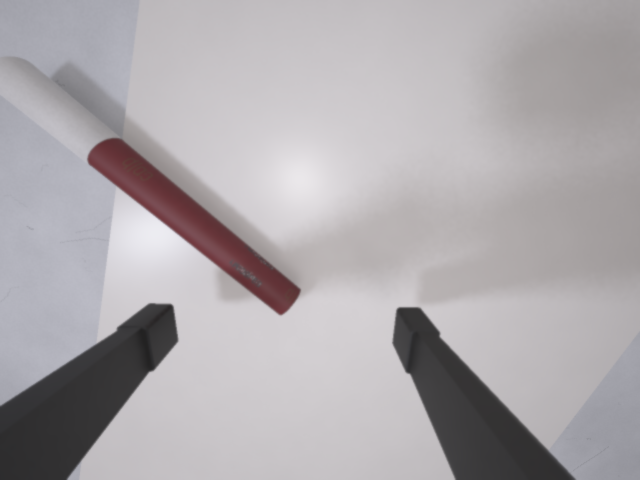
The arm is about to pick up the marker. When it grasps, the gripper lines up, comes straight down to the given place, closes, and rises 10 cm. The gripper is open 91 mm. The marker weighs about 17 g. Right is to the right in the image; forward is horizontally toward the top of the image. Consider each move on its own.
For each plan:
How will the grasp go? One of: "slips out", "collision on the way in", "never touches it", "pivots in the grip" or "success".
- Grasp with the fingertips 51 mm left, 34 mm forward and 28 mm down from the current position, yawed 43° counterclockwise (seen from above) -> collision on the way in
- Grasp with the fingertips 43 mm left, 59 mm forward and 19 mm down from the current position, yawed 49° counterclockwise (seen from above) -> success
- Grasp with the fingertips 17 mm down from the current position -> slips out
